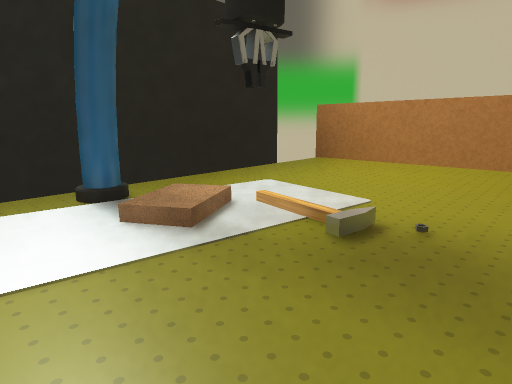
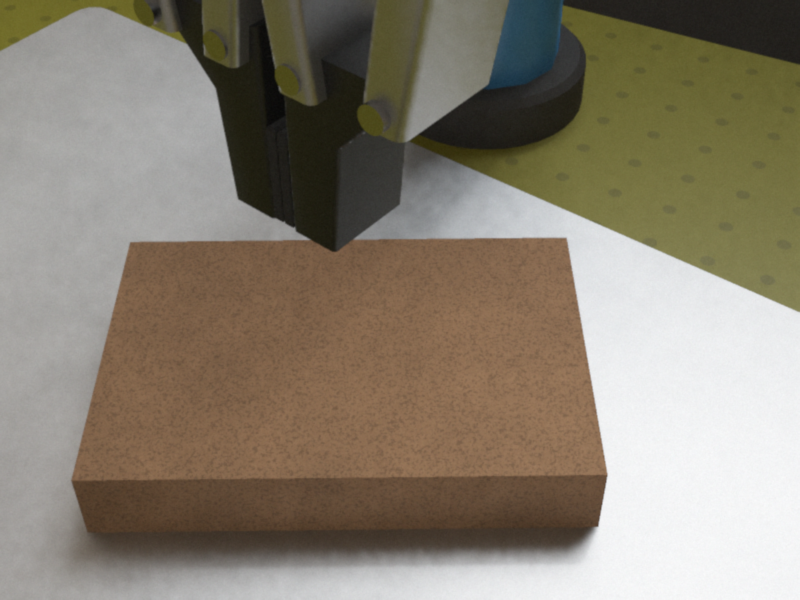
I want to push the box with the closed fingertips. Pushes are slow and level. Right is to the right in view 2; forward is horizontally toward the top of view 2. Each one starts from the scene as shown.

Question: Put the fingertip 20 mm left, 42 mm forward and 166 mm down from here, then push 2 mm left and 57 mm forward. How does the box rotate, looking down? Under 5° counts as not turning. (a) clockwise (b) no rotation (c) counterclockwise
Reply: a

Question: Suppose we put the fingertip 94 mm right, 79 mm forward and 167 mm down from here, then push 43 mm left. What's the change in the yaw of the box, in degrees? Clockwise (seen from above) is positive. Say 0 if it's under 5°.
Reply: 10

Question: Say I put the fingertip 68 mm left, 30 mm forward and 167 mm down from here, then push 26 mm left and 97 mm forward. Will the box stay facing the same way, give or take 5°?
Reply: No

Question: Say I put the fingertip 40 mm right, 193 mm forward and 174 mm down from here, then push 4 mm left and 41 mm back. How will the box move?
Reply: It slides, and turns clockwise by about 15° (seen from above).

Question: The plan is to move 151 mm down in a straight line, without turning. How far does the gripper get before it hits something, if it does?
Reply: All the way

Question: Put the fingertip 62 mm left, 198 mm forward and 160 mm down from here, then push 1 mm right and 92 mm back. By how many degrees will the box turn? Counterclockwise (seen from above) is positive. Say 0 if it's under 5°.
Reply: 37

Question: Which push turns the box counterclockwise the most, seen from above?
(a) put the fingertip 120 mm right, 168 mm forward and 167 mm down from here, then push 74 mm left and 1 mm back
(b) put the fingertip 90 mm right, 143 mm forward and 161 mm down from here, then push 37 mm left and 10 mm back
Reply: (a)

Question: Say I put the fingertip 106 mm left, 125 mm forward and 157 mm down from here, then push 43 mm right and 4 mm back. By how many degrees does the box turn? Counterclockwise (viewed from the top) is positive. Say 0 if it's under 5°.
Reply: 0

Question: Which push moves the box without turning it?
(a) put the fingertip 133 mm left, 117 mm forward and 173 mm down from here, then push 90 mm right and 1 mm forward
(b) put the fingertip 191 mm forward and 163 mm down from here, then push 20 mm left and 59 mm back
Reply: (a)

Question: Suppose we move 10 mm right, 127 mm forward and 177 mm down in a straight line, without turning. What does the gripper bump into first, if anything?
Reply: The box
